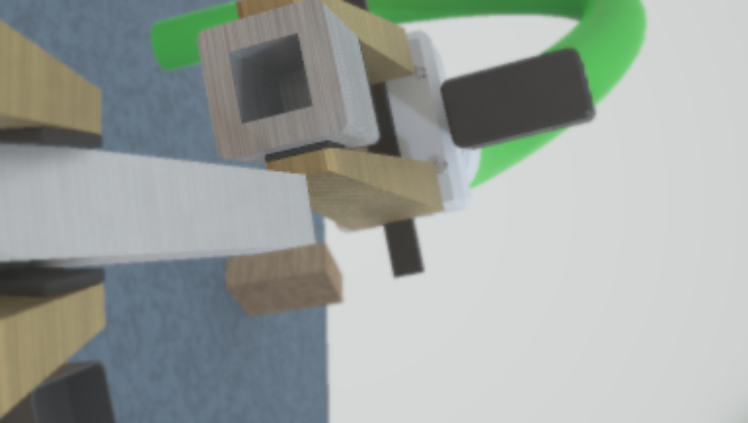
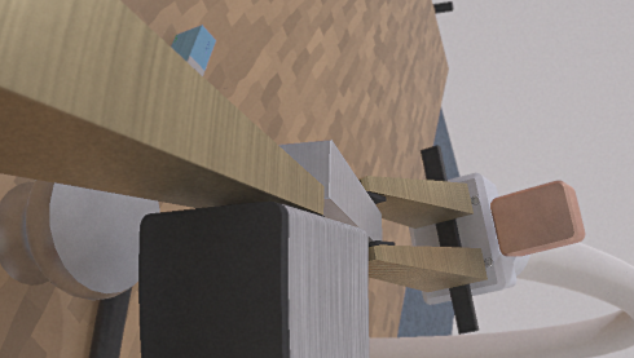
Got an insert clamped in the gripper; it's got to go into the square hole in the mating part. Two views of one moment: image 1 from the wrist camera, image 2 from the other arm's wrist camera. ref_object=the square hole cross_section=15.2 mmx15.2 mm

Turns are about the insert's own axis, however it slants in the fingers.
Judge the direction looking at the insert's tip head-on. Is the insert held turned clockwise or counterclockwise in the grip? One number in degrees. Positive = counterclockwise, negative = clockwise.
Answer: -9.8
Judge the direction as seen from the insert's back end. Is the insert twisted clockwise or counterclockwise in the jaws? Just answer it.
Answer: Counterclockwise
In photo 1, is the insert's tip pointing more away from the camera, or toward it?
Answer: Away
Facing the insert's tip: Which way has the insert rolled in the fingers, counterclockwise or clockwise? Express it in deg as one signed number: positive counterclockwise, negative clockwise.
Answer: -9.8
